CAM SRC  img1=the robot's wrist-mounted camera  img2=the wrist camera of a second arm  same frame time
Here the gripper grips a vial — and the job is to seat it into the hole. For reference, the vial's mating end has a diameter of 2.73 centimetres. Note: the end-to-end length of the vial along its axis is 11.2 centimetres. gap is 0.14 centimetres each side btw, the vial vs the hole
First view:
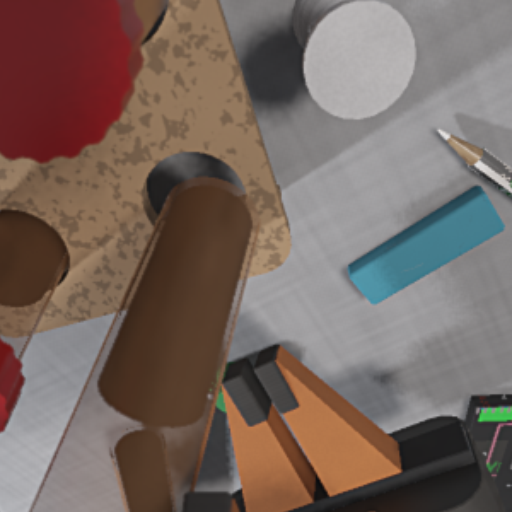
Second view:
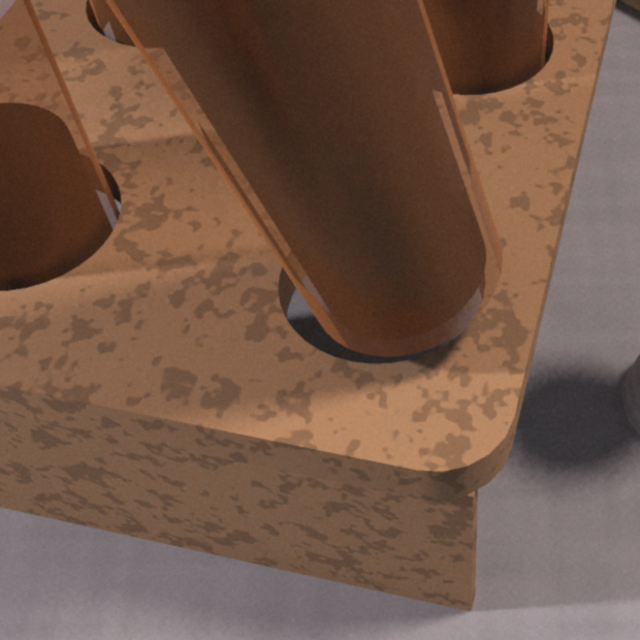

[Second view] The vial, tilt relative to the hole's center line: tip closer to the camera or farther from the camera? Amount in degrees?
3° farther
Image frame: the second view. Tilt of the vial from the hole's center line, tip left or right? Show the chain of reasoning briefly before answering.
Tip at (406, 275)
30 mm back along its center line: (330, 117)
If it were straight, that would be at (393, 97)
The difference has a component of 64.5 px left
At about 8.99 px/mm, that's 64.5 / 8.99 = 7.2 mm
Its back end leans asin(7.2 / 30) = 14° that way, so its tip points right
=> right
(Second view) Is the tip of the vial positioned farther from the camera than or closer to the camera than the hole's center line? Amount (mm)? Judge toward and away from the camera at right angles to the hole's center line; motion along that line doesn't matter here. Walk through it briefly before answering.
The second view: tip at (406, 275), hole at (382, 279)
The first view: tip at (213, 216), hole at (194, 202)
Let g be the gap along the axis, d the offset away from the second view's camera, and s the offset to the right in the second view
s ≈ 3.6 mm
In the second view it looks 0.3 mm out along the axis: 0.66 g + 0.76 d - 0.01 s = 0.3
In the first view it looks 2.7 mm out along the axis: 0.45 g - 0.57 d - 0.68 s = 2.7
Solving: g = 5.7 mm, d = -4.5 mm
=> 4.5 mm closer
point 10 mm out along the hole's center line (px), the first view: (191, 218)
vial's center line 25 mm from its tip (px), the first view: (192, 277)
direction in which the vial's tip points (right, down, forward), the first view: [0.16, -0.74, 0.65]
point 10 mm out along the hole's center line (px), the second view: (376, 231)
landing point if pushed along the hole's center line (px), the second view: (408, 301)
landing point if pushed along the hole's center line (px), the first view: (214, 206)
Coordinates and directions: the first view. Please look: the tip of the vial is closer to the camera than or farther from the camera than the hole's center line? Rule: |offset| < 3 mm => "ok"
ok
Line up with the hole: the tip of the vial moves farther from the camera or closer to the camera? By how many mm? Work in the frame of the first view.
0.4 mm closer
